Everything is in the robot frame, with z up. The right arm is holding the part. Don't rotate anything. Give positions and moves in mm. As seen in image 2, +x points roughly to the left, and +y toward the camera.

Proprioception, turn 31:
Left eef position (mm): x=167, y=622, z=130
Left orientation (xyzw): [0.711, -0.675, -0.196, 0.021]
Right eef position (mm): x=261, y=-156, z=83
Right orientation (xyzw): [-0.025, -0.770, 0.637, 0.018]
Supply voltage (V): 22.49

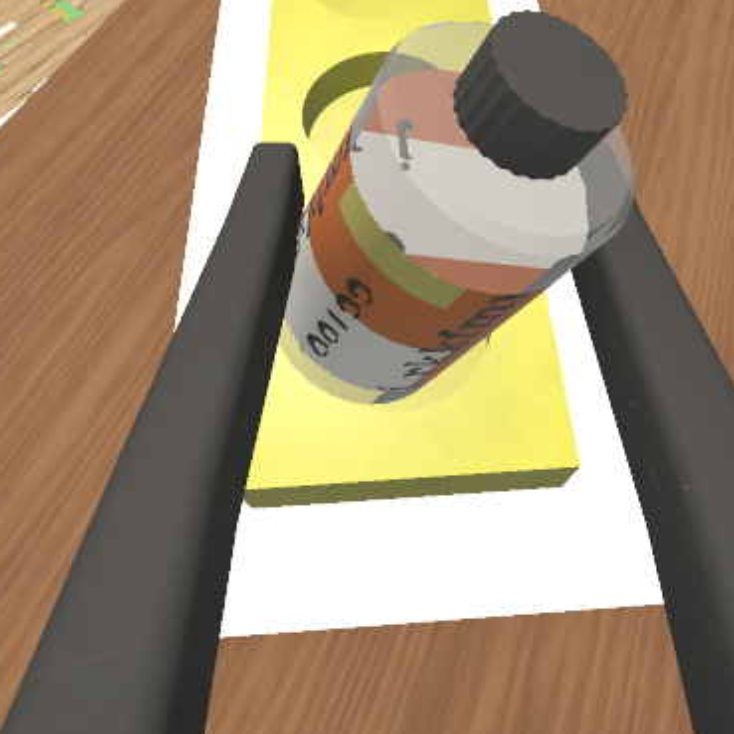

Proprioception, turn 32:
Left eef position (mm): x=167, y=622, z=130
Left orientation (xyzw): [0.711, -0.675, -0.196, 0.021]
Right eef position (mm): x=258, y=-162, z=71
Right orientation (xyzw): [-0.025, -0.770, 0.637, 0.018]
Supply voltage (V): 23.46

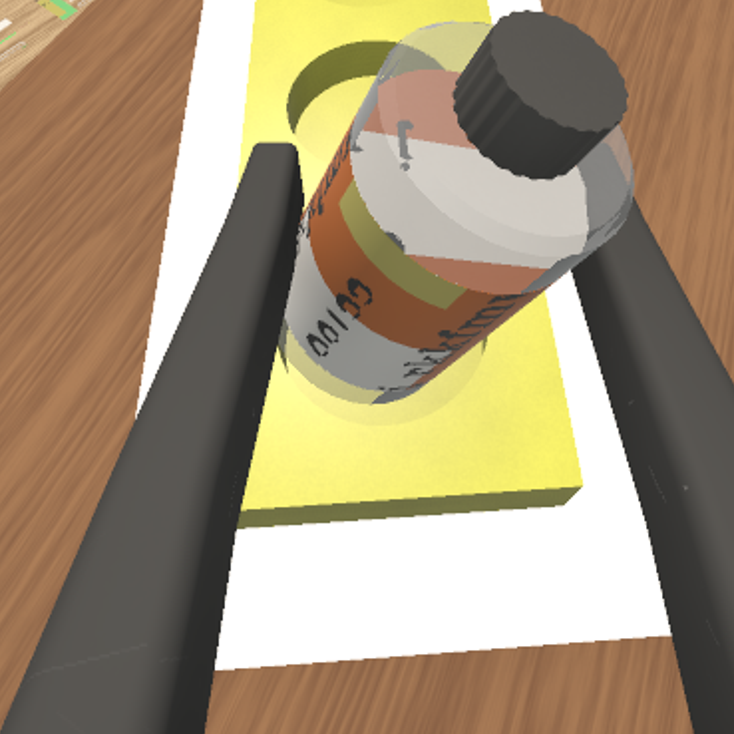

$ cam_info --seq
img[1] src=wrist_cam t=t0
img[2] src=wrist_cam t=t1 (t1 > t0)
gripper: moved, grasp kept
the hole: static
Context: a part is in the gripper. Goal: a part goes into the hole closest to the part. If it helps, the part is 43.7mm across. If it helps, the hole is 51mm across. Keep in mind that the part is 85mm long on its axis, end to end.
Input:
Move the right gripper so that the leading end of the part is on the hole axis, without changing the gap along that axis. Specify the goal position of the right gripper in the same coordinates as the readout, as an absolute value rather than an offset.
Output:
x=253, y=-164, z=71

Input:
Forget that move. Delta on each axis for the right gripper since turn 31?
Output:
x=-3, y=-6, z=-12

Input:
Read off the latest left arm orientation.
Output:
[0.711, -0.675, -0.196, 0.021]

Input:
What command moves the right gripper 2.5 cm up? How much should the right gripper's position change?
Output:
x=0, y=0, z=25
